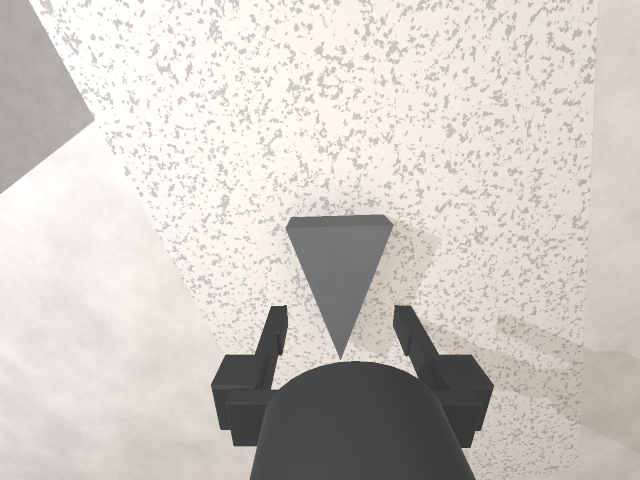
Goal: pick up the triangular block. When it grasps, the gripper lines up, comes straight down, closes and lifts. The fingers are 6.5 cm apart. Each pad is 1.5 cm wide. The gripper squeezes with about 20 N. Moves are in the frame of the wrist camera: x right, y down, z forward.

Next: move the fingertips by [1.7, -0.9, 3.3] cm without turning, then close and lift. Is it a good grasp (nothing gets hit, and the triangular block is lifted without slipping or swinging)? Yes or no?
No

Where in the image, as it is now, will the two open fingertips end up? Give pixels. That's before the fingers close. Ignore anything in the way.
[315, 290] and [402, 290]

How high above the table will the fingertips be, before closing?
3.5 cm
